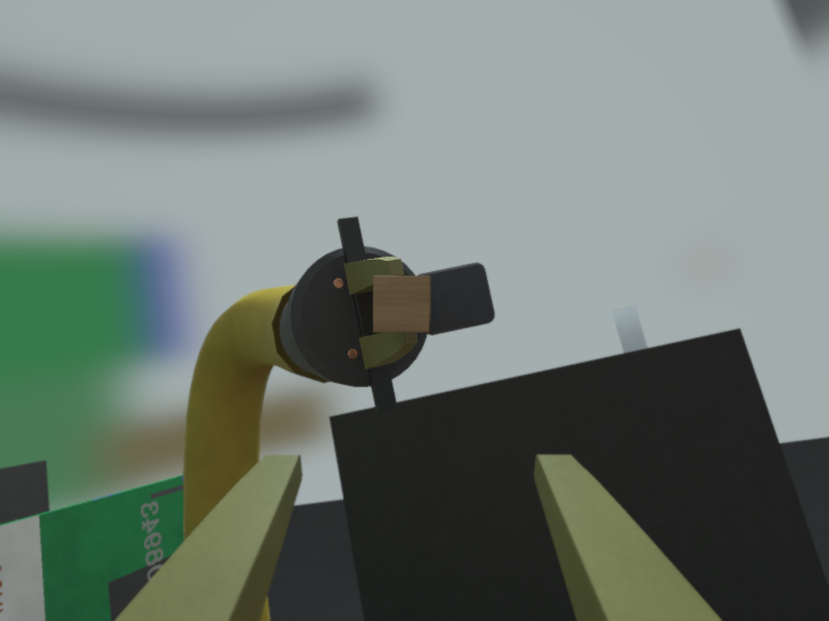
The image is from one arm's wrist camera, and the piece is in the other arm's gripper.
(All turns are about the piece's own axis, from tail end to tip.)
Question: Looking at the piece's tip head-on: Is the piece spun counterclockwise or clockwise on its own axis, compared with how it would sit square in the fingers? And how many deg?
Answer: 12° clockwise

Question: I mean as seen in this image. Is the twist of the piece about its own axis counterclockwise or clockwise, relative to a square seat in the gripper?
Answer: Clockwise

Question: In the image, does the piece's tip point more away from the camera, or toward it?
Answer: Toward

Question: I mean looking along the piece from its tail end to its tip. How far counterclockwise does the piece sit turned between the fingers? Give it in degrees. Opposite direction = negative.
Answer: 12

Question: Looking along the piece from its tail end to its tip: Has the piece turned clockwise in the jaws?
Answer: No
